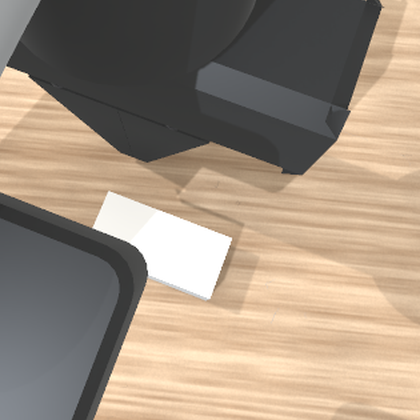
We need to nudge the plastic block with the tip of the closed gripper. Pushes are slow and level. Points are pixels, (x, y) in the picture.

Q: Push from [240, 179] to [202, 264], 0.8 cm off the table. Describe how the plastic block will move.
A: It slides, and turns clockwise by about 30° (seen from above).
